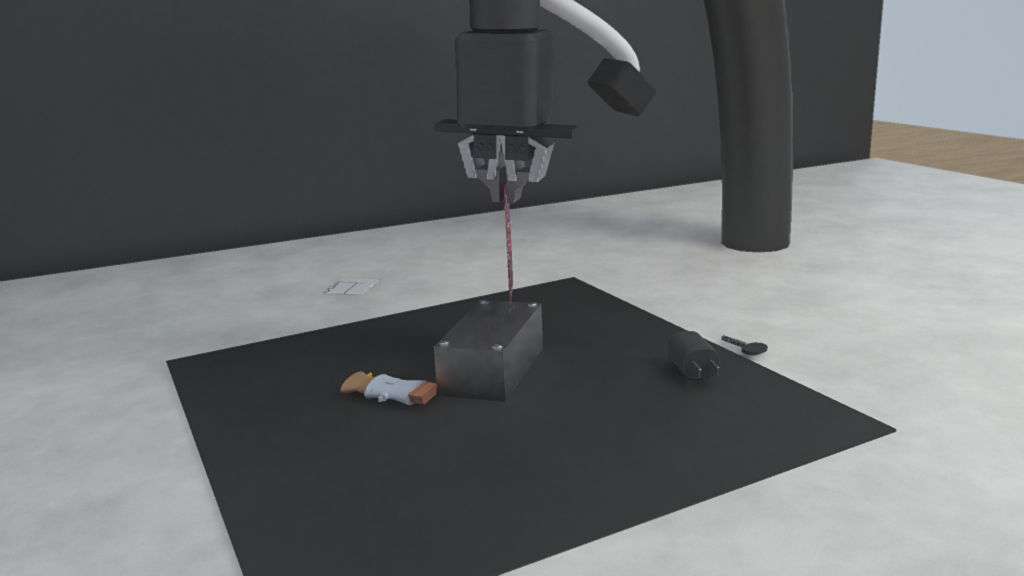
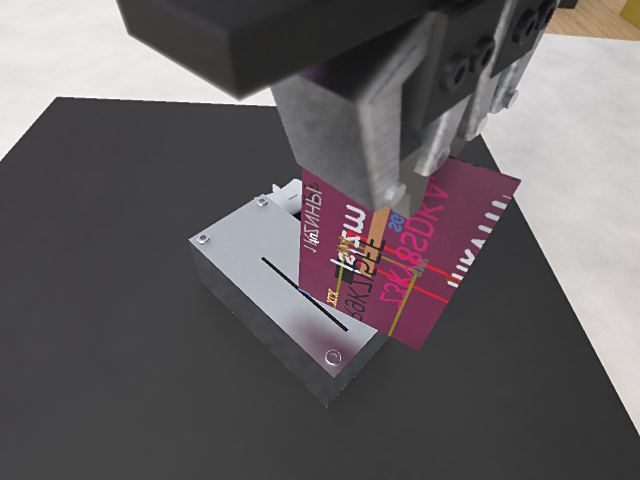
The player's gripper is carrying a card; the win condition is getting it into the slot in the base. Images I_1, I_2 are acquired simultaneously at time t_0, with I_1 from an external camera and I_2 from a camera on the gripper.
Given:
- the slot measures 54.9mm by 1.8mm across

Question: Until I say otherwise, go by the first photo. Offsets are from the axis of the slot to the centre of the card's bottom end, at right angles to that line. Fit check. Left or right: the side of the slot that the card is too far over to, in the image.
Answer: Right
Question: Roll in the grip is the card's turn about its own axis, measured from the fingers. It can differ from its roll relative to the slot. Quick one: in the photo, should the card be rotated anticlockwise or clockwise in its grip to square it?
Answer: It should be rotated clockwise in its grip.
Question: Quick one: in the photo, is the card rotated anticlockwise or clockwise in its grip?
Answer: It's rotated anticlockwise in its grip.
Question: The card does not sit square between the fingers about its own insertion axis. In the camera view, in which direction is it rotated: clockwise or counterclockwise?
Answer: Counterclockwise
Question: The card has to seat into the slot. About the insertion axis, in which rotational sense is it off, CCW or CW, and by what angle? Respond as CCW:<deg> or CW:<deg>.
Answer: CCW:15
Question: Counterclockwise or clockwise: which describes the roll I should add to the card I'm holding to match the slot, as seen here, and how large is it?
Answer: Clockwise, 15°.
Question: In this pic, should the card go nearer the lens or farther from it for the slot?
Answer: Nearer
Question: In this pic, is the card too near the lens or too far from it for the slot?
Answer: Too far
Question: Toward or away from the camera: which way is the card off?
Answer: Away from the camera
